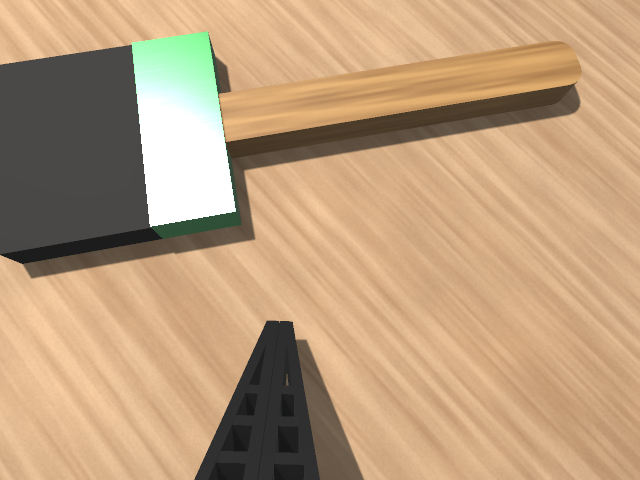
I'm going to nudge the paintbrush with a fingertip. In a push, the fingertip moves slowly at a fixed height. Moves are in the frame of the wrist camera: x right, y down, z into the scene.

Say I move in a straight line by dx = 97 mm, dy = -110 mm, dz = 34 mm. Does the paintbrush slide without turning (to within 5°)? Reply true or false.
false
